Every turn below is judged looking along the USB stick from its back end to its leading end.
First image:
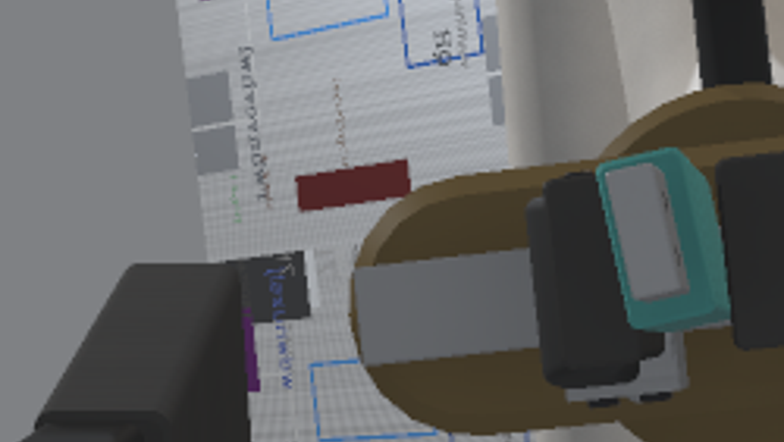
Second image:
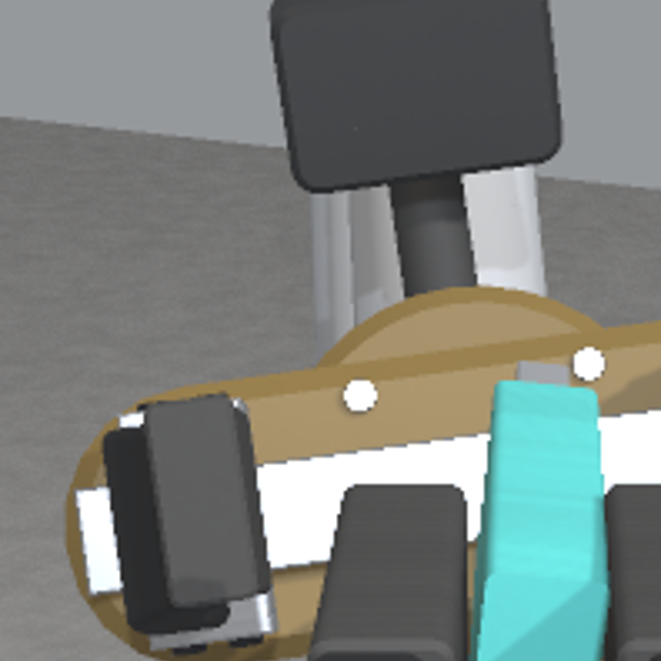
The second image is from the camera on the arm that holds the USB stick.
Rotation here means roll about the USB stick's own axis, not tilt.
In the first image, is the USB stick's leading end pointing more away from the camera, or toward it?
toward

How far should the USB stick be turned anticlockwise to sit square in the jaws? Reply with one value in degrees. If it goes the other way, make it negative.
6

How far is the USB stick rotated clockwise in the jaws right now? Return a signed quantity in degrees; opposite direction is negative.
6
